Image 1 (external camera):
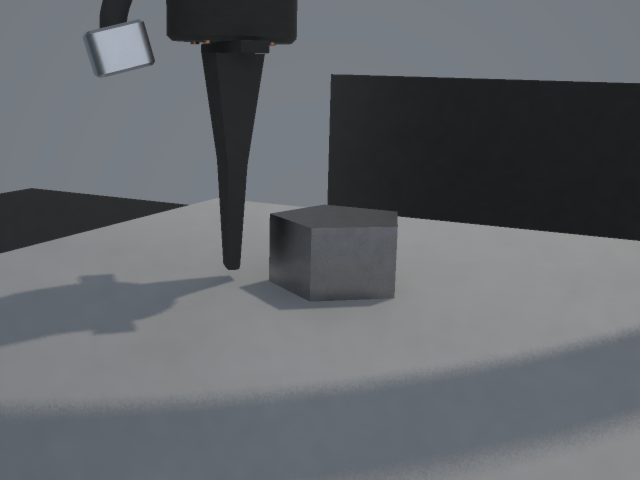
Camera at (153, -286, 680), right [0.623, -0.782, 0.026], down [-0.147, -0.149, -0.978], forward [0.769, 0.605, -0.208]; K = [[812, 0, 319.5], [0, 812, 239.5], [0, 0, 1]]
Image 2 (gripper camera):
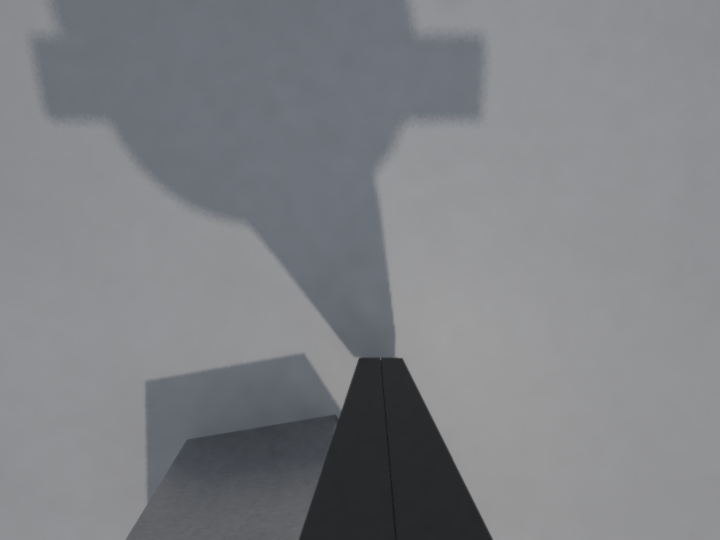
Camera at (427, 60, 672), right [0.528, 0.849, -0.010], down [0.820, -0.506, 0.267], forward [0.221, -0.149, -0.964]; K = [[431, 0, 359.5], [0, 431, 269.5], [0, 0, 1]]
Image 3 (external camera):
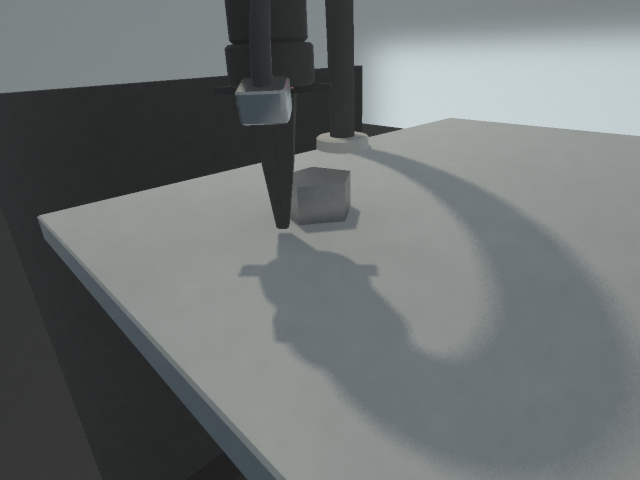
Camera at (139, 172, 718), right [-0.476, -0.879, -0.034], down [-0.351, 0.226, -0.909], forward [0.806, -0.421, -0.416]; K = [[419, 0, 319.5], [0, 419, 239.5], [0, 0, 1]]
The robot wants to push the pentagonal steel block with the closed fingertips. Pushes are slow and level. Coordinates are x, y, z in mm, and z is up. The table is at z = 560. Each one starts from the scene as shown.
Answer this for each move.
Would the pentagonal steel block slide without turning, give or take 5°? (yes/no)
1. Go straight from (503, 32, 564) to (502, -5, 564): no
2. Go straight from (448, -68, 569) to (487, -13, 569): no
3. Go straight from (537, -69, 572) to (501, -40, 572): no
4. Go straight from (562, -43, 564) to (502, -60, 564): no
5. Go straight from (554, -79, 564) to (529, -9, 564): no
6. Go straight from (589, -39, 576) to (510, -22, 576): no
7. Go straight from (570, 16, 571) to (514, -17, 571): yes
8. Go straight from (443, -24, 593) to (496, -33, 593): no
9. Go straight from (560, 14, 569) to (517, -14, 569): yes
